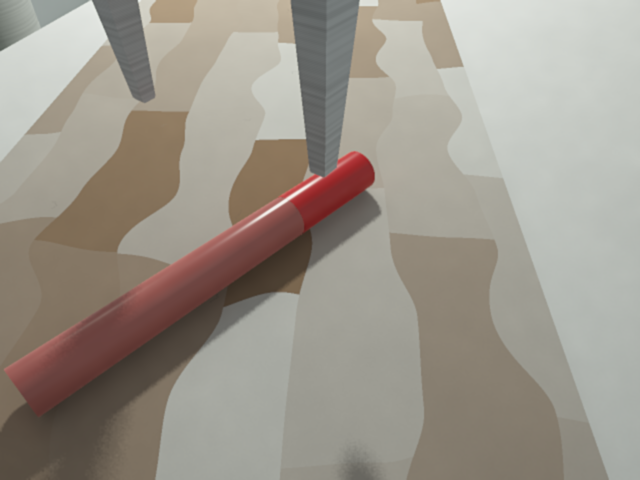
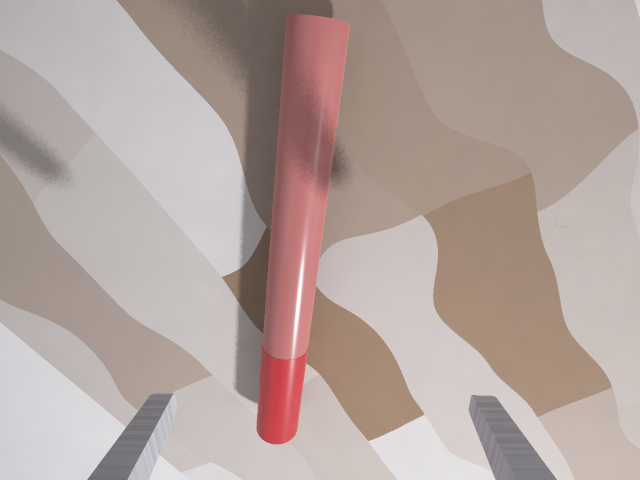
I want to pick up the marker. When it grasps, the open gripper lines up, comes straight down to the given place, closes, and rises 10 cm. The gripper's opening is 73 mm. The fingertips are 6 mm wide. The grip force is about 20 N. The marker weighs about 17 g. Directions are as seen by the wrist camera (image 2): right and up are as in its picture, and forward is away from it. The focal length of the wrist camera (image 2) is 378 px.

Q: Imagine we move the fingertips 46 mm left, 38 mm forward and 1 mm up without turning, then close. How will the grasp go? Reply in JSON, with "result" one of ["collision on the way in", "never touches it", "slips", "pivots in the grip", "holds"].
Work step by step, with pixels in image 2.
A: Open fingertips: [84, 351] and [293, 352]
Their height above the table: 11 mm
Way in: a finger hits the marker at [292, 358].
Answer: {"result": "collision on the way in"}

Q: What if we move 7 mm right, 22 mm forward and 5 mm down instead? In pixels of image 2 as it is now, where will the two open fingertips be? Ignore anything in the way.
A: [224, 385] and [464, 386]

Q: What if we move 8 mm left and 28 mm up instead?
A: [143, 286] and [437, 287]
